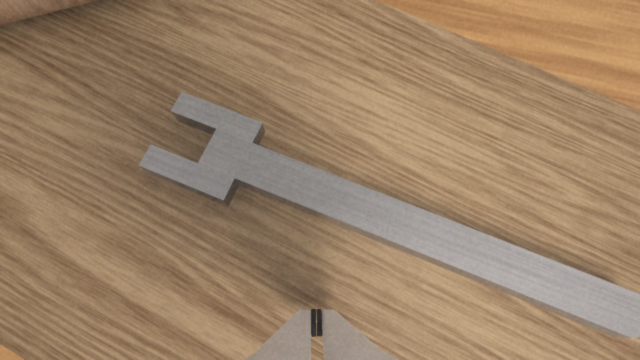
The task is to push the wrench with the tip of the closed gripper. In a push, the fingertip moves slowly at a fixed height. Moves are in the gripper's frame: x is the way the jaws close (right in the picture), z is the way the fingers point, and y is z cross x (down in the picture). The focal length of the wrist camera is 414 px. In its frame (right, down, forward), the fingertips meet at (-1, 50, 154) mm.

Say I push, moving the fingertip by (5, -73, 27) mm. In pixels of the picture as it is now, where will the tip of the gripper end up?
(323, 123)

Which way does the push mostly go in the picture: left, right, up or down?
up

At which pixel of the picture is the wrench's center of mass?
(362, 210)

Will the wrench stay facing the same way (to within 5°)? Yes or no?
No
